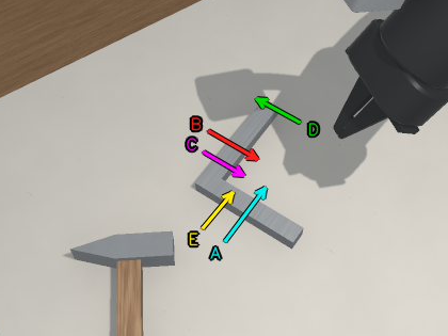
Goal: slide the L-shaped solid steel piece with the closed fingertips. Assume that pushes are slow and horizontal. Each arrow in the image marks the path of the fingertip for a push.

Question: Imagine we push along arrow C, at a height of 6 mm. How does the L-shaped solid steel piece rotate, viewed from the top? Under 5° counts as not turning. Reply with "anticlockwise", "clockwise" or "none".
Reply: none

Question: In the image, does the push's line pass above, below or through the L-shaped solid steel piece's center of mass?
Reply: Through it

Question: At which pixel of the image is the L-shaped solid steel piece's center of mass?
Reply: (245, 174)

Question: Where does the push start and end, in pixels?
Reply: From (204, 152) to (243, 175)
